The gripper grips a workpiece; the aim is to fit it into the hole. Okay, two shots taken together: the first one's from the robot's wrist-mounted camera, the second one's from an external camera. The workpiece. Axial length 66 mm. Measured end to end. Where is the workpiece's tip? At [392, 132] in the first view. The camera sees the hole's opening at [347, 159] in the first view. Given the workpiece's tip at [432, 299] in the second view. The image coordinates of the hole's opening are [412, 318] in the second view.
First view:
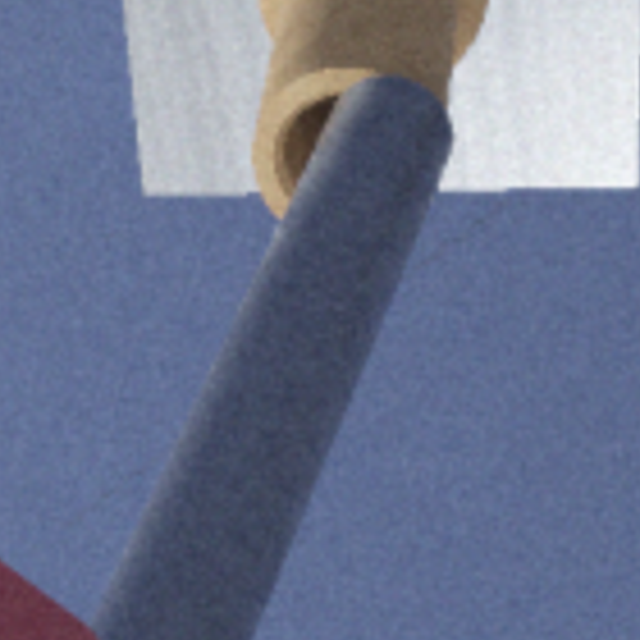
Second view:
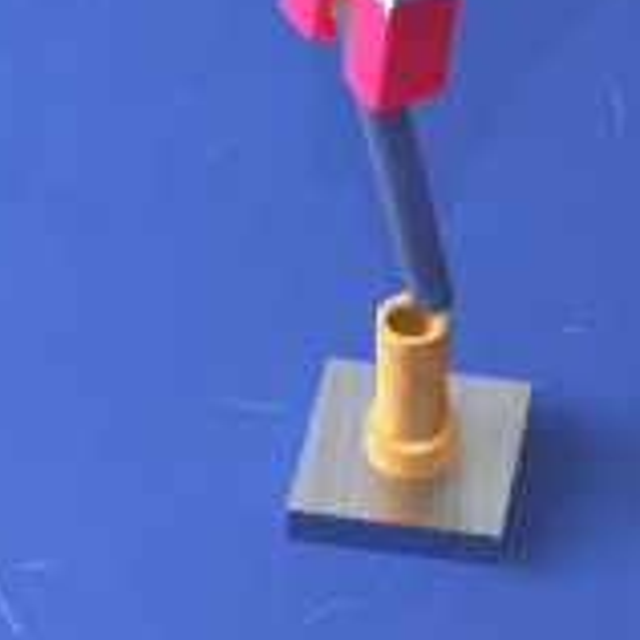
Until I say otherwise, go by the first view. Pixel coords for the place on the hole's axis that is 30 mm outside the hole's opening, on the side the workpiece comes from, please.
[306, 430]
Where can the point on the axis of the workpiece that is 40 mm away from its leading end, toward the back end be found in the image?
[209, 546]
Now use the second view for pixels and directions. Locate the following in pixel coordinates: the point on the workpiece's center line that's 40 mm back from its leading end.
[388, 125]
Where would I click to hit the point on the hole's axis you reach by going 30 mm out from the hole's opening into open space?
[412, 185]
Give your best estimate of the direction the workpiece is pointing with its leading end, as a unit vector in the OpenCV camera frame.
[0.18, 0.69, 0.71]
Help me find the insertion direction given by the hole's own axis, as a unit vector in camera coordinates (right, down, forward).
[0.00, 0.71, 0.70]
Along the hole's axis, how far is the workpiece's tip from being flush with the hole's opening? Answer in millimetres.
2 mm
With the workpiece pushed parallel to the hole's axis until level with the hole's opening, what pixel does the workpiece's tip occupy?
[432, 309]
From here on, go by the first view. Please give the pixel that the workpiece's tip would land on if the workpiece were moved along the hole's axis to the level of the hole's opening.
[394, 115]
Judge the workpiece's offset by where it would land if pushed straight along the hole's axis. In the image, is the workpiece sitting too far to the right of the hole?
Yes
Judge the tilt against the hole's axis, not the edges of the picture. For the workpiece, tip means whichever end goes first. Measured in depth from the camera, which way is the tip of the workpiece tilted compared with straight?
Toward the camera
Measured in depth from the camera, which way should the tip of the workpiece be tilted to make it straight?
Away from the camera
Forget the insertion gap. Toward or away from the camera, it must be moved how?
Away from the camera
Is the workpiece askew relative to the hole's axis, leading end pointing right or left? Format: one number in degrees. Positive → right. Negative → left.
9
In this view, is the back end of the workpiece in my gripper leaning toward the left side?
Yes
